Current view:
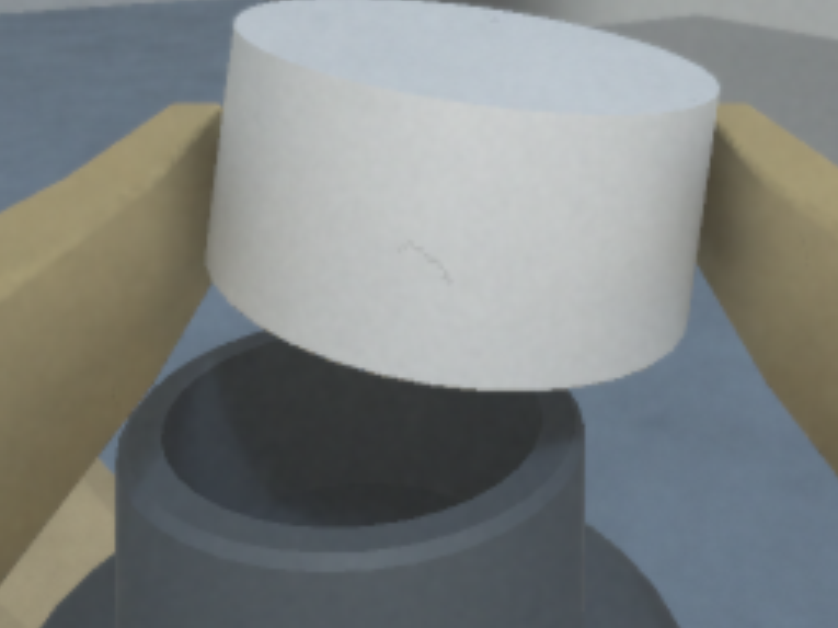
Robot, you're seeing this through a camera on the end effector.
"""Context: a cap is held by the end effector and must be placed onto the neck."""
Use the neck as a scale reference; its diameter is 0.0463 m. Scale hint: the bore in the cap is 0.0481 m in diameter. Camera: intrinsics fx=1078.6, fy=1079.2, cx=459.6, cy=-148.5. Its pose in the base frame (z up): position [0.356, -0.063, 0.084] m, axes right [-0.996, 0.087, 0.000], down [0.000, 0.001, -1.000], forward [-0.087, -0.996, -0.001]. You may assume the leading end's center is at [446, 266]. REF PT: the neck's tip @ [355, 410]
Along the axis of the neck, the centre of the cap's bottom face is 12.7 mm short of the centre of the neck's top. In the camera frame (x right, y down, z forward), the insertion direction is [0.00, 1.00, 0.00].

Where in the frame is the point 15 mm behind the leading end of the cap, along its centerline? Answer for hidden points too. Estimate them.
[465, 126]

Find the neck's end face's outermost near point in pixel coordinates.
[343, 552]

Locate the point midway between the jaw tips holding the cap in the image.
[460, 186]

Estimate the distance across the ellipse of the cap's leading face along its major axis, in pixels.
485 px

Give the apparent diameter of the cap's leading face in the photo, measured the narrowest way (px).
199 px

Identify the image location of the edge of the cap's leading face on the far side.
[439, 186]

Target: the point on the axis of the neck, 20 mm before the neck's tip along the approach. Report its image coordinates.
[355, 213]

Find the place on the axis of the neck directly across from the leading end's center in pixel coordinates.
[355, 285]

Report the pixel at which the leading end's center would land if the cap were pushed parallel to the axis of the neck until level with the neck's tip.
[446, 385]

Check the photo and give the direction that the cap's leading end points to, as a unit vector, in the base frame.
[0.13, -0.03, -0.99]

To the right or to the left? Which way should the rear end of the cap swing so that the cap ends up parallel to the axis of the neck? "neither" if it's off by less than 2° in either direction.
Left

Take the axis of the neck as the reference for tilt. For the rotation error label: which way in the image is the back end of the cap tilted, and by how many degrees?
Right, 7°

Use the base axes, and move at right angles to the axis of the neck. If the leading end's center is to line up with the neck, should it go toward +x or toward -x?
+x

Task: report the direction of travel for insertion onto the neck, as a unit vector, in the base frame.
[0.00, 0.00, -1.00]

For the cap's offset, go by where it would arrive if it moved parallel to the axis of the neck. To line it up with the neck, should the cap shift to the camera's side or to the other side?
the camera's side

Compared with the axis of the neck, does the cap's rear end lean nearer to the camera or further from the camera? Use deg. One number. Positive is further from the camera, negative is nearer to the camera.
-1

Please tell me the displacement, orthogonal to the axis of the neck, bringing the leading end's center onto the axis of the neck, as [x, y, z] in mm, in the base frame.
[9.7, 4.4, 0.0]
